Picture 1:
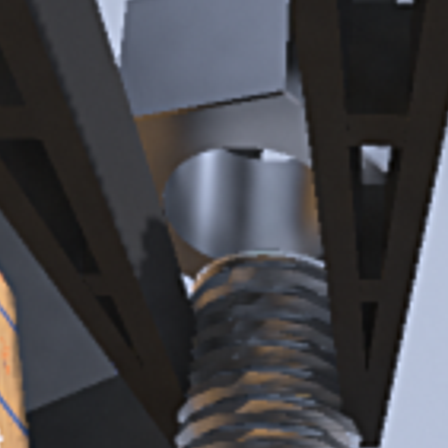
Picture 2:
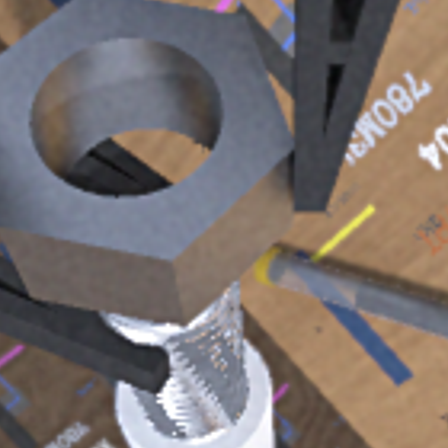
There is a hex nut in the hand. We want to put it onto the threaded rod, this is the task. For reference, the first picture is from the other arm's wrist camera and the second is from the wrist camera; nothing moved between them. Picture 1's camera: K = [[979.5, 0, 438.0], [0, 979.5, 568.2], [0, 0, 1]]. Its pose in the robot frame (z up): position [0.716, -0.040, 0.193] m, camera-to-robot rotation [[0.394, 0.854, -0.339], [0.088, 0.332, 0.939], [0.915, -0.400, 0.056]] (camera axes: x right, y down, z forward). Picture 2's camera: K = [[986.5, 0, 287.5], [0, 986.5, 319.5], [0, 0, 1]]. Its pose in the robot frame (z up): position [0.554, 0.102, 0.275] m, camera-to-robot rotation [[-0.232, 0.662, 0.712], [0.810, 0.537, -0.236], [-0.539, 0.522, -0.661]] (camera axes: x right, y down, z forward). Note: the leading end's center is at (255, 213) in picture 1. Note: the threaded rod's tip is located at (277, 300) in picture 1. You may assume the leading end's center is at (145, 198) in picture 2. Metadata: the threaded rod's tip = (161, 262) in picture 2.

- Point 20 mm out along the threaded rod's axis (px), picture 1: (285, 160)
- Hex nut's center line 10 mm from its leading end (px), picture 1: (258, 144)
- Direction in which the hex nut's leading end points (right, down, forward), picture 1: [0.02, 0.94, -0.34]
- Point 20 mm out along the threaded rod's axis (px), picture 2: (140, 180)
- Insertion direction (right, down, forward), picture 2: [0.00, 0.41, 0.91]
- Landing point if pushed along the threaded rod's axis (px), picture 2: (155, 237)
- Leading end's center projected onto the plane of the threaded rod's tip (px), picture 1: (250, 285)
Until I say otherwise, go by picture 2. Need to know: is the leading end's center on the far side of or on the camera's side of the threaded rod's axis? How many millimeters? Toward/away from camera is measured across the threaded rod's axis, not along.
4 mm to the far side
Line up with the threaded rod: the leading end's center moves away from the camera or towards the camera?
Towards
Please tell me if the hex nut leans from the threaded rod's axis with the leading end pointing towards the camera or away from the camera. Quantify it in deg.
0 deg
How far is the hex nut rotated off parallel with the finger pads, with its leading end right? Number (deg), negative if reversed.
-1
